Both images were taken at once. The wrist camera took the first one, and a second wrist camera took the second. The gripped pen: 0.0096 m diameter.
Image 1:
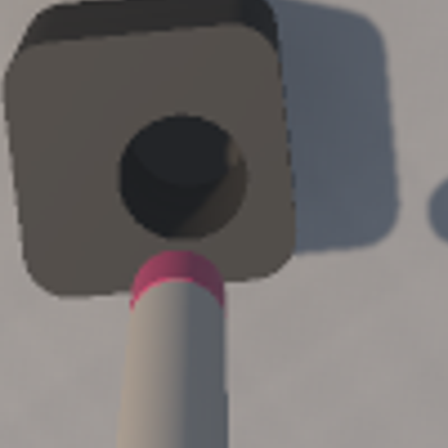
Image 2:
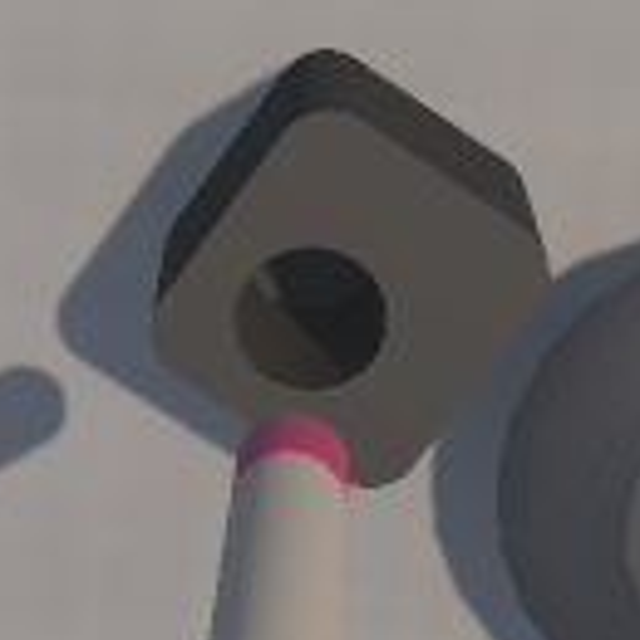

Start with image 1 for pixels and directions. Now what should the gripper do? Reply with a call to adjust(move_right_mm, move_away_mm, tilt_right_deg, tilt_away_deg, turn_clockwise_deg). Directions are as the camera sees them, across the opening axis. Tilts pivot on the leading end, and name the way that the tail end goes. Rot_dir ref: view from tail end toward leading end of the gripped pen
adjust(-0.9, -1.7, -1, -2, 0)
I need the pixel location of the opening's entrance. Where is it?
(182, 178)
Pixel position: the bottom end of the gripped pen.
(178, 291)
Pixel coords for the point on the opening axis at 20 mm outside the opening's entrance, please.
(177, 225)
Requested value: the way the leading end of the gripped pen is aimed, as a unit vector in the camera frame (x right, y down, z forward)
[-0.03, -0.23, 0.97]
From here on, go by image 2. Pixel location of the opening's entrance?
(310, 319)
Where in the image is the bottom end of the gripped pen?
(292, 460)
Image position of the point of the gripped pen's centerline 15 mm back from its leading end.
(285, 532)
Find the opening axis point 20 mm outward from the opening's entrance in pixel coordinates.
(311, 391)
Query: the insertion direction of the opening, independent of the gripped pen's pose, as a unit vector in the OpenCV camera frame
[0.00, -0.28, 0.96]
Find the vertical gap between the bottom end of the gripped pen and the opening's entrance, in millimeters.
37.8 mm
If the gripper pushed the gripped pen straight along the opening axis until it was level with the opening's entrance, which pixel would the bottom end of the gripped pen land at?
(292, 313)
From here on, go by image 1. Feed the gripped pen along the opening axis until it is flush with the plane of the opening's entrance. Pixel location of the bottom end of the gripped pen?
(188, 192)
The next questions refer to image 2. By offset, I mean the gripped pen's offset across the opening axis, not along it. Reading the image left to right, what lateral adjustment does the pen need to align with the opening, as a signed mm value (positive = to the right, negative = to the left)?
+1.8 mm
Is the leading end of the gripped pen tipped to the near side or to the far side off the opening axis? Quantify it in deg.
Far side, 1 degree
